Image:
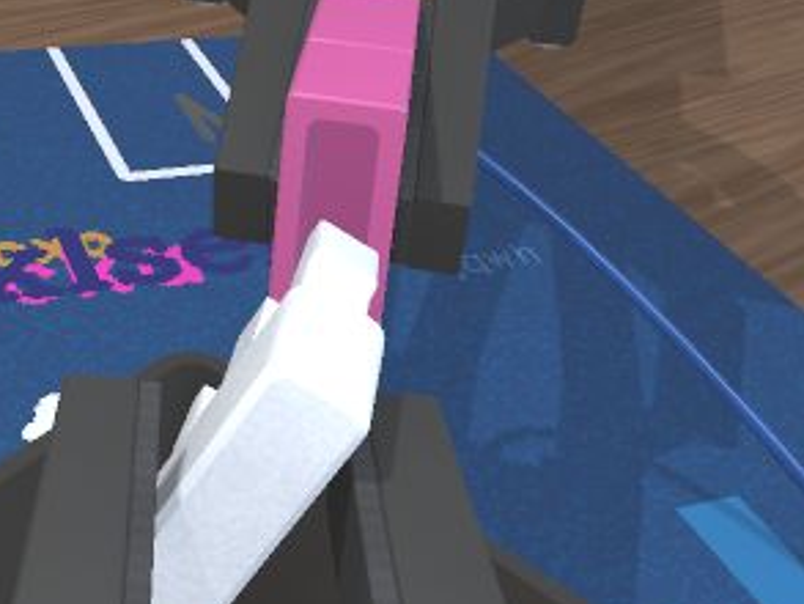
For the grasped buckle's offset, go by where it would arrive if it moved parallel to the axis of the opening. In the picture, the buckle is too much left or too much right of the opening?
Too much left
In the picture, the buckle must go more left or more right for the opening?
More right
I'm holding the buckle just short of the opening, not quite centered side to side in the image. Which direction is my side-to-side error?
Leftward.
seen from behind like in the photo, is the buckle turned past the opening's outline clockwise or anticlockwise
clockwise
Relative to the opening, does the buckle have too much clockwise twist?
Yes.
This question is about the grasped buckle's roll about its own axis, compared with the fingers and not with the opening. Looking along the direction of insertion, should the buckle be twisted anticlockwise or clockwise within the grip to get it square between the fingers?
anticlockwise
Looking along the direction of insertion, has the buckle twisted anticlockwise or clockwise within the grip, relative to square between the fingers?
clockwise
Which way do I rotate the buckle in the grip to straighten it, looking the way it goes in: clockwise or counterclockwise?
counterclockwise
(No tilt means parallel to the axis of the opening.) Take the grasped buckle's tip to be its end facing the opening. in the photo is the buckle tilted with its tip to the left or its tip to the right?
right
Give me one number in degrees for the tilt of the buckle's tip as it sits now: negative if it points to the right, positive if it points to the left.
-2°
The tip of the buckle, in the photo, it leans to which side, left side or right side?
right
